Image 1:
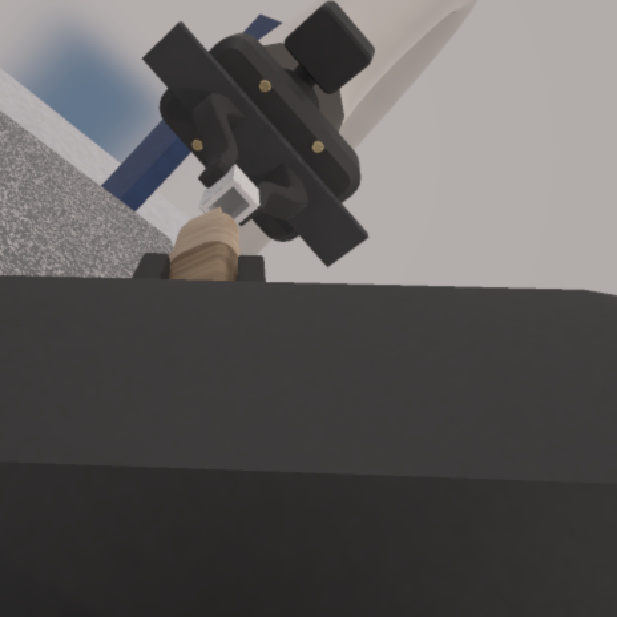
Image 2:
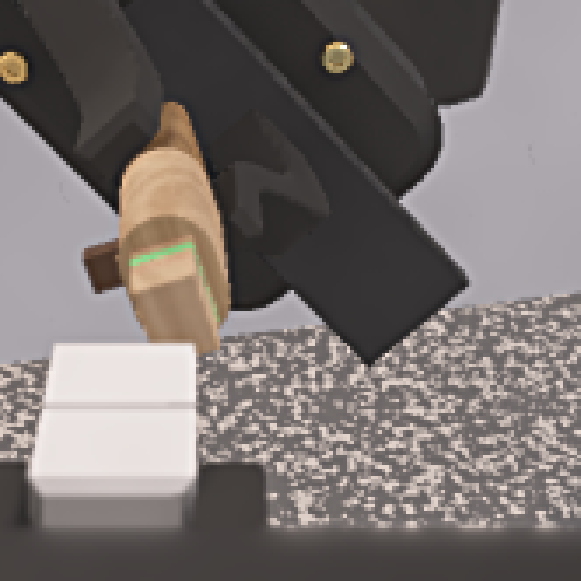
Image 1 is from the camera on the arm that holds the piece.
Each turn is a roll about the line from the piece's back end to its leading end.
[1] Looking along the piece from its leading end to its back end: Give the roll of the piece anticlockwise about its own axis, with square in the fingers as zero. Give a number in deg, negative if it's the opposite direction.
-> -25.0
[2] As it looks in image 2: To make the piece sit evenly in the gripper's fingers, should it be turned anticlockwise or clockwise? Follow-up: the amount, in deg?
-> anticlockwise, 25.0°
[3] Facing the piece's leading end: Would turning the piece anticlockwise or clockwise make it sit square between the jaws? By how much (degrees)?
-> anticlockwise, 25.0°
